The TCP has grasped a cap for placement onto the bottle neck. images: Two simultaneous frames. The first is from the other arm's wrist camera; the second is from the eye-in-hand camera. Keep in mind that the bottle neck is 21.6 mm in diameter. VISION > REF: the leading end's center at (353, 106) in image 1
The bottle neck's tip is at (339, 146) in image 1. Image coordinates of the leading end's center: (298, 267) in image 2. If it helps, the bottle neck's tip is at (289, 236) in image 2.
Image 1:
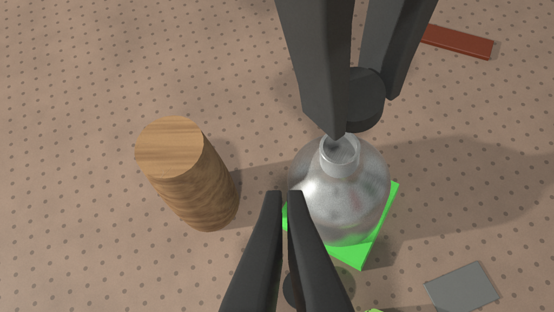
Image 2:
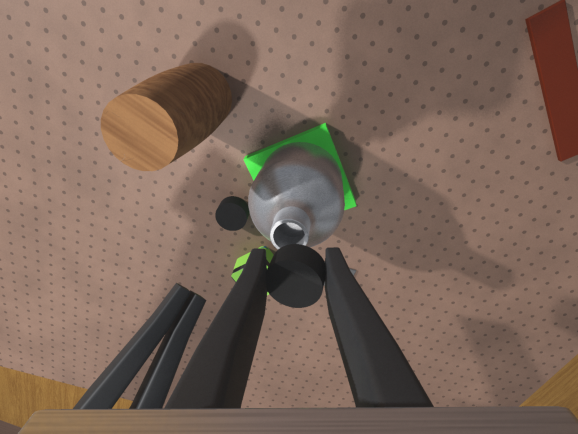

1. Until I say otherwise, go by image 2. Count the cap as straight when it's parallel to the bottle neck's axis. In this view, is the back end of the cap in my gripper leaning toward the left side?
Yes

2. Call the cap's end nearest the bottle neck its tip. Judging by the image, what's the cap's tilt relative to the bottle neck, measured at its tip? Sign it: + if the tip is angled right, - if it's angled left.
6°

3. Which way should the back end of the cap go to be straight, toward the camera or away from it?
Toward the camera, by 5°.

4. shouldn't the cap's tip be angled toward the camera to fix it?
no
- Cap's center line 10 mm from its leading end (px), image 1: (354, 96)
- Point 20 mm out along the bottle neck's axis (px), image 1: (340, 126)
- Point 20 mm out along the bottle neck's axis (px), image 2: (284, 255)
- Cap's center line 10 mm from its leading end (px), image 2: (294, 280)
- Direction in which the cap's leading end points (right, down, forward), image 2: [0.22, -0.47, 0.85]
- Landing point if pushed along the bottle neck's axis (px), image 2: (302, 237)
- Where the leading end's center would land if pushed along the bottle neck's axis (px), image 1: (350, 138)
